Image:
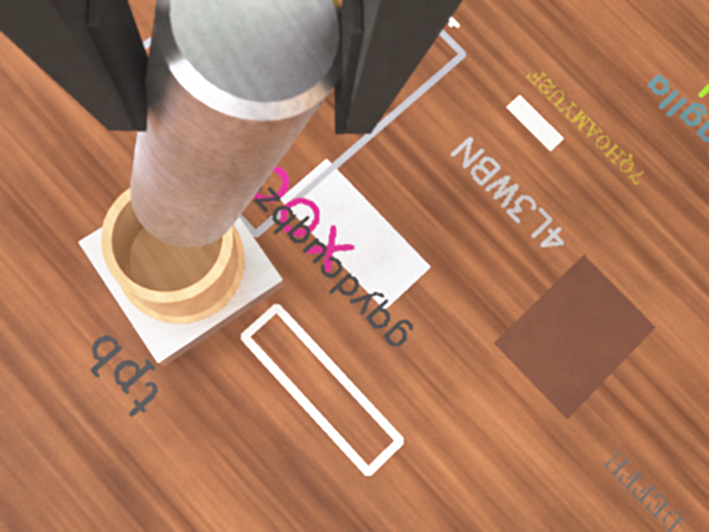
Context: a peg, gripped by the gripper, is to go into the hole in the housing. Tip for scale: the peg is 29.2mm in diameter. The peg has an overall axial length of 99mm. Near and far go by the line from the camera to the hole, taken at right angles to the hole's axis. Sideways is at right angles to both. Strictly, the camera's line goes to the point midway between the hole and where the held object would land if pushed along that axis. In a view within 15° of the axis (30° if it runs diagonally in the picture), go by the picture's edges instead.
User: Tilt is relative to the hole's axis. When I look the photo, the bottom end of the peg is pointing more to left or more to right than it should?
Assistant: left

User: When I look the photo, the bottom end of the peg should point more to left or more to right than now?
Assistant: right

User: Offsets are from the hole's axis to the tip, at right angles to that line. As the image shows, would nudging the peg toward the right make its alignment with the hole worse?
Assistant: Yes

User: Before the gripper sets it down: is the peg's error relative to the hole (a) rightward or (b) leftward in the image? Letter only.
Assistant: a

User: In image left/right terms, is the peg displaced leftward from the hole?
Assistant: No

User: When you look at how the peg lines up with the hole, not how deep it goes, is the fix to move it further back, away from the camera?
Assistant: No

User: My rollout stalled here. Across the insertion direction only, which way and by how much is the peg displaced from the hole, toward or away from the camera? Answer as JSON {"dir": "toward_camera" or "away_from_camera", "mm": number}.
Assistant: {"dir": "away_from_camera", "mm": 1.4}

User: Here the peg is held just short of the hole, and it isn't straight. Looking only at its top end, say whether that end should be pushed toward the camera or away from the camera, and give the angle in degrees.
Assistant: Away from the camera, 8°
